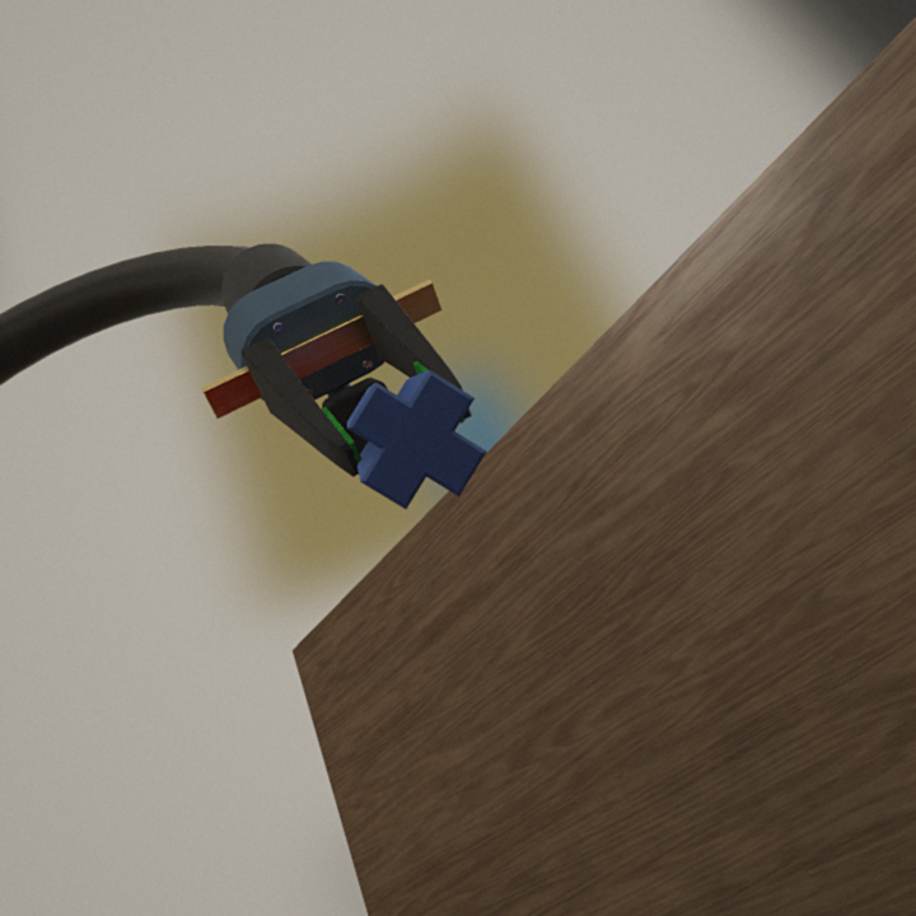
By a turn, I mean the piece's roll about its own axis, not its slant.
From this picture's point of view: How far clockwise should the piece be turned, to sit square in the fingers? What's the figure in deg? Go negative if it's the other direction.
32
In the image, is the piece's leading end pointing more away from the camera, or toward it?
Toward
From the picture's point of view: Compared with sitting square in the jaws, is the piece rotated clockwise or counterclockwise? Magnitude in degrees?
32 degrees counterclockwise
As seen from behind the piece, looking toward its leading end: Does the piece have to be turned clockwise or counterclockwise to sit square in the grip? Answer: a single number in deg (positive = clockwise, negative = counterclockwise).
-32
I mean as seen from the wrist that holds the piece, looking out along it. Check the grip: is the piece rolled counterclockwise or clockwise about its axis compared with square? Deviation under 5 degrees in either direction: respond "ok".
Clockwise
